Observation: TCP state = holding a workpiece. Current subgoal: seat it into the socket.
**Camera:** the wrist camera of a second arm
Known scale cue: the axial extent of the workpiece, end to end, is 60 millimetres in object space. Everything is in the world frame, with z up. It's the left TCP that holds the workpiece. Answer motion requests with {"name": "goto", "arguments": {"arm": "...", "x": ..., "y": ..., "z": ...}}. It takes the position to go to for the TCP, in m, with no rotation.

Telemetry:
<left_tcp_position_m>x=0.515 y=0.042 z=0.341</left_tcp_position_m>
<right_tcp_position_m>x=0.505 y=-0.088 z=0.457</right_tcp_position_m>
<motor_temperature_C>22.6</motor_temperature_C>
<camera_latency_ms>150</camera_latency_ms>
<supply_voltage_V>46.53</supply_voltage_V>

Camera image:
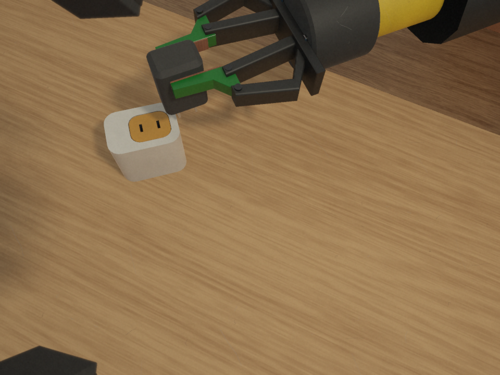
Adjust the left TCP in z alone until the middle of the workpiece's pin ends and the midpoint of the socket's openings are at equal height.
{"name": "goto", "arguments": {"arm": "left", "x": 0.515, "y": 0.042, "z": 0.333}}
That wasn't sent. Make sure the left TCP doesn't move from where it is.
{"name": "goto", "arguments": {"arm": "left", "x": 0.515, "y": 0.042, "z": 0.341}}
